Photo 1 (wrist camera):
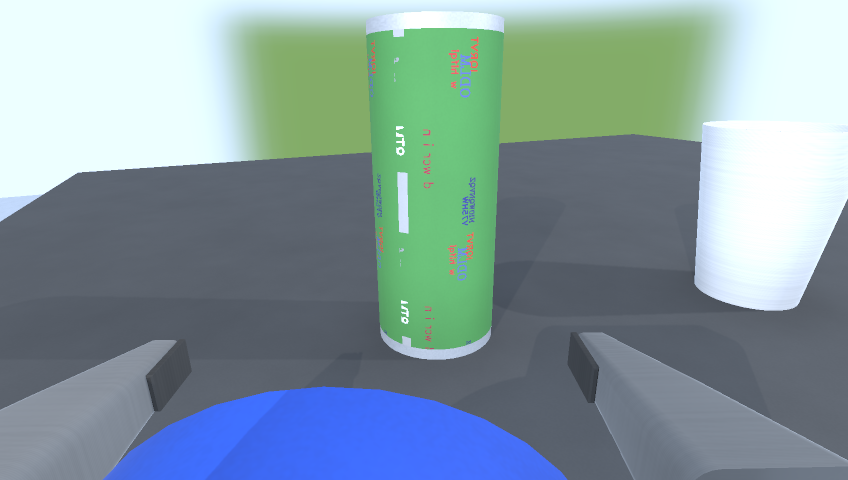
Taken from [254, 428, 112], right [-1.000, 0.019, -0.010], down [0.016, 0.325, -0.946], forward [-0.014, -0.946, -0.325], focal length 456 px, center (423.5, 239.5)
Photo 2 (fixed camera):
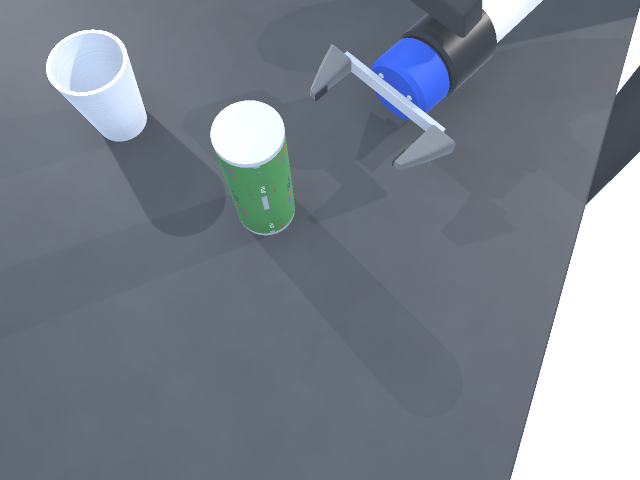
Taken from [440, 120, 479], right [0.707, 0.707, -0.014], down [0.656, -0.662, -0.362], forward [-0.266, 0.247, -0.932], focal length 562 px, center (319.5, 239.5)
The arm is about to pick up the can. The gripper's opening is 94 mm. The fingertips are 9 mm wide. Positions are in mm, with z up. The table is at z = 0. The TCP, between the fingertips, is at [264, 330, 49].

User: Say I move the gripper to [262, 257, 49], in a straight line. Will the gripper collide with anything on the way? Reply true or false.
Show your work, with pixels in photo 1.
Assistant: Path of the gripper's tip: [379, 351] to [397, 250]
Height above the table: 49 mm to 49 mm
Nothing is in the way.
Answer: false

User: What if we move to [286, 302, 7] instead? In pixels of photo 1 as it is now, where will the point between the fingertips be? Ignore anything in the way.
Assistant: [324, 414]

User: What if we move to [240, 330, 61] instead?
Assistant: [477, 303]
